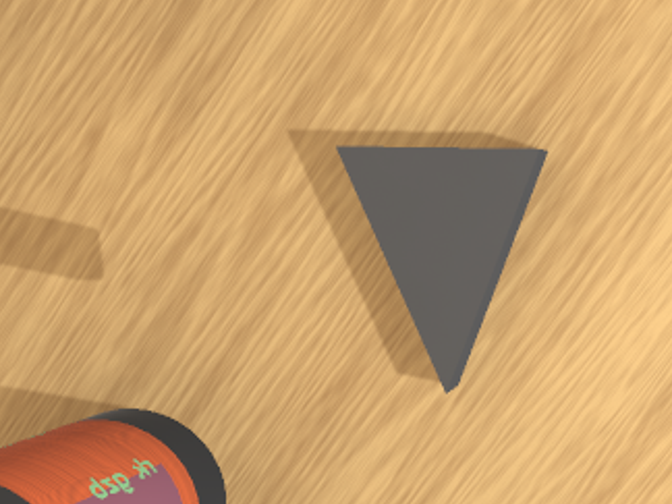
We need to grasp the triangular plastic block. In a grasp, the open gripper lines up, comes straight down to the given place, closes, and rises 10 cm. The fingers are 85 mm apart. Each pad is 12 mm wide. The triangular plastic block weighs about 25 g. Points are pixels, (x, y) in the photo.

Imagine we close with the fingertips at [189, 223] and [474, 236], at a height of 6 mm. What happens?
A finger hits the triangular plastic block on the way in.
